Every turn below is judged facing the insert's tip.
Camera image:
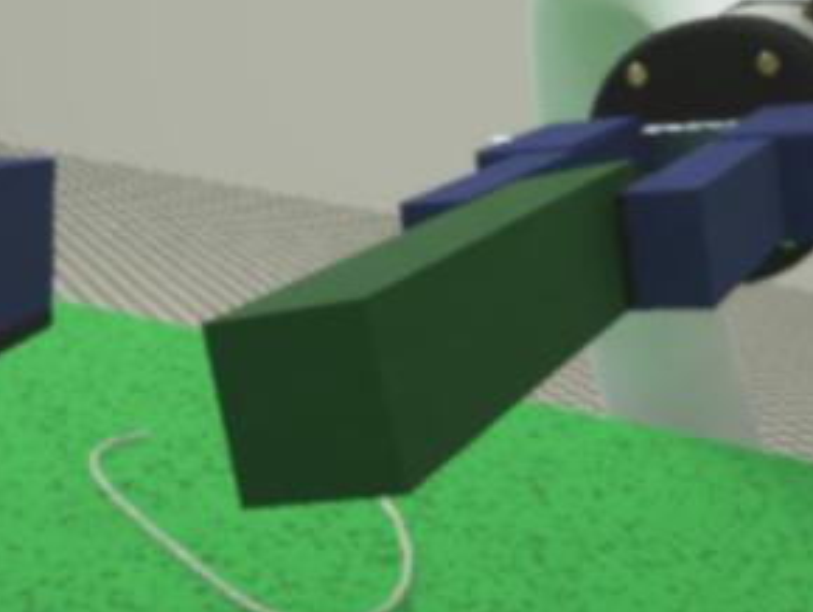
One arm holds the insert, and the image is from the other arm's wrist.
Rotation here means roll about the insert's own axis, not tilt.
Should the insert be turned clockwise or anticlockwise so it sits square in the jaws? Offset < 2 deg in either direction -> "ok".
Clockwise
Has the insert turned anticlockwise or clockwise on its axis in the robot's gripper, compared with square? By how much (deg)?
7 deg anticlockwise
